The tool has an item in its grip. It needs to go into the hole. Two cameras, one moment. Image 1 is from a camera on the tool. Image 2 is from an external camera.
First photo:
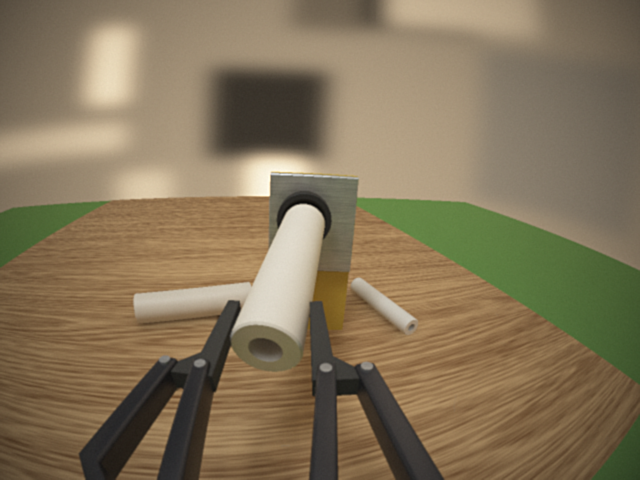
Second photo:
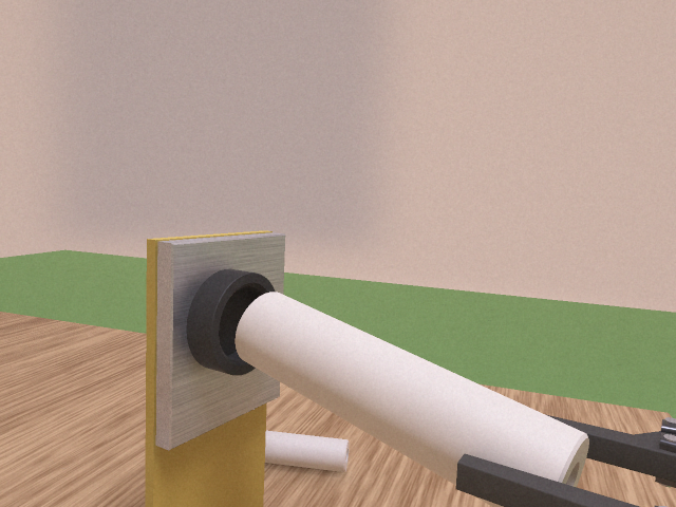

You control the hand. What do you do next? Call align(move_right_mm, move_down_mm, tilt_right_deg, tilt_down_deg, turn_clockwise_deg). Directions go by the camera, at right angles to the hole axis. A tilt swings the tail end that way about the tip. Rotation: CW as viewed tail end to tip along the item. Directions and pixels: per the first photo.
align(0.0, 0.0, 7, -10, 0)
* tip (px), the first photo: [304, 223]
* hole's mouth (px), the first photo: [304, 220]
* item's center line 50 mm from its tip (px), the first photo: [294, 253]
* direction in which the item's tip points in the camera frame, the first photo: [0.09, -0.45, 0.89]
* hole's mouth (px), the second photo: [248, 324]
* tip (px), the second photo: [264, 327]
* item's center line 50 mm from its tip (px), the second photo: [349, 371]
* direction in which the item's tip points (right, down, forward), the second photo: [-0.76, -0.28, 0.58]
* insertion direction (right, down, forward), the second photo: [-0.85, -0.10, 0.51]
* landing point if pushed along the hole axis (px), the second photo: [247, 324]
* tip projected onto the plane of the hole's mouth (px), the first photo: [304, 220]

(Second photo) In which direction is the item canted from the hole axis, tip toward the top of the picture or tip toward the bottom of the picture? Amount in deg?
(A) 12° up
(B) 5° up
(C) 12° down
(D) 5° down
A

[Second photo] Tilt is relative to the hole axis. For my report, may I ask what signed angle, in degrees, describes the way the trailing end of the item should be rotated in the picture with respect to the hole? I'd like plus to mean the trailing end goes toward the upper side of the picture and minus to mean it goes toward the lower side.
+12°
